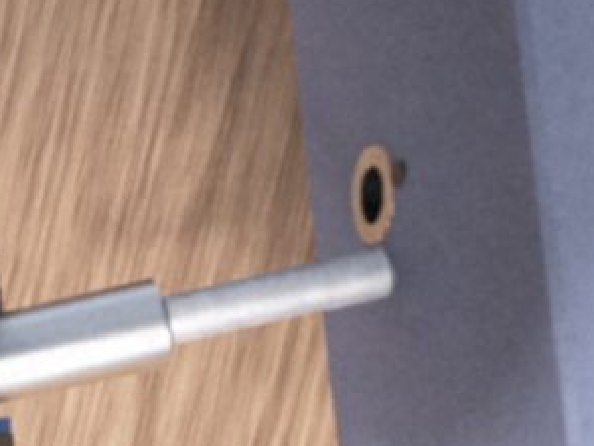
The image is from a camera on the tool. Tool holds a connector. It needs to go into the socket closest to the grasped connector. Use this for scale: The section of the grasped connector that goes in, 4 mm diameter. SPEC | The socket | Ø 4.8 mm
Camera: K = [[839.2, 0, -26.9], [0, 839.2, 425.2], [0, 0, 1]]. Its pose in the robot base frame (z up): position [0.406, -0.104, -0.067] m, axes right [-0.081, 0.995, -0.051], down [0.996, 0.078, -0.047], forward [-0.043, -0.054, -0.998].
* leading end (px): (388, 270)
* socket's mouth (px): (372, 195)
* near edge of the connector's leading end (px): (395, 270)
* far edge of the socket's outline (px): (359, 197)
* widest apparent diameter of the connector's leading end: 36 px
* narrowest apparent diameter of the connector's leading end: 14 px
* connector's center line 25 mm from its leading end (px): (75, 341)
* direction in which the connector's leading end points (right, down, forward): [0.97, -0.21, -0.12]
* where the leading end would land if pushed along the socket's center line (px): (393, 269)
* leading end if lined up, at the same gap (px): (367, 195)
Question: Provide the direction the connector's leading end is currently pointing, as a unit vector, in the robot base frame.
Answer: [-0.28, 0.96, 0.08]
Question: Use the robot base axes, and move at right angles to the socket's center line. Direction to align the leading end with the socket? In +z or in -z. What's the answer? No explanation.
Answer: -z
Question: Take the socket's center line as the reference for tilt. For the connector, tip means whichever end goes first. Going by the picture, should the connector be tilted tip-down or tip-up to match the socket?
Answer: tip-down
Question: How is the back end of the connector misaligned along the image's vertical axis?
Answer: Tilted down
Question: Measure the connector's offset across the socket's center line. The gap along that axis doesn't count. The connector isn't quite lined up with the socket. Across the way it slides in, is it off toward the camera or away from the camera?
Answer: toward
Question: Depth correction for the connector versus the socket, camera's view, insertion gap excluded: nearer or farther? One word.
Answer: farther
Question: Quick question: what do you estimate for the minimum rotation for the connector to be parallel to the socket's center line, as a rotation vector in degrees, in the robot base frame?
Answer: [-5, -1, -7]
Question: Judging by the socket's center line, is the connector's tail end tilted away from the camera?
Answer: yes
